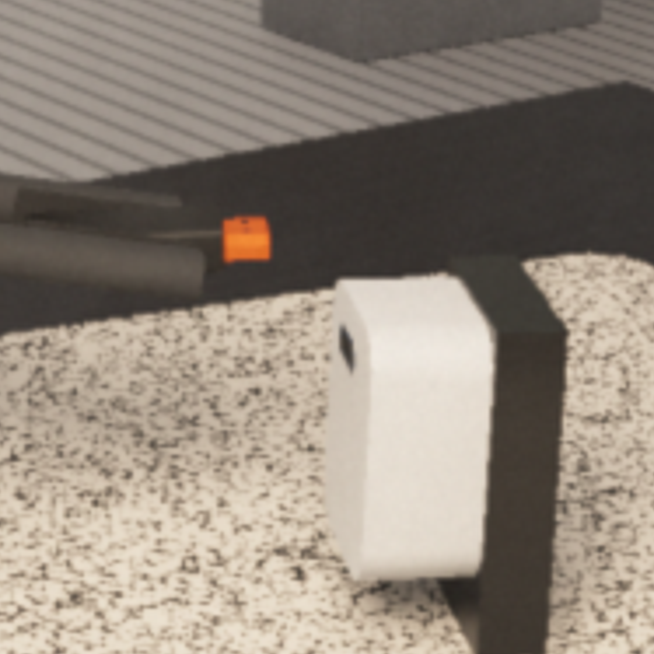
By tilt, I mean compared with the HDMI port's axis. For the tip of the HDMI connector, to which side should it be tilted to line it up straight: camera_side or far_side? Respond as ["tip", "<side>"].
["tip", "far_side"]

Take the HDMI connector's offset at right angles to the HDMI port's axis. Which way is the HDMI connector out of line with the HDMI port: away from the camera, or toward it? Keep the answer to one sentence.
It is out of line away from the camera.

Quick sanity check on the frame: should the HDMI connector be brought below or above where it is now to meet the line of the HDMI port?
Below

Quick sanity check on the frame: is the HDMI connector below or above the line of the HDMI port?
Above
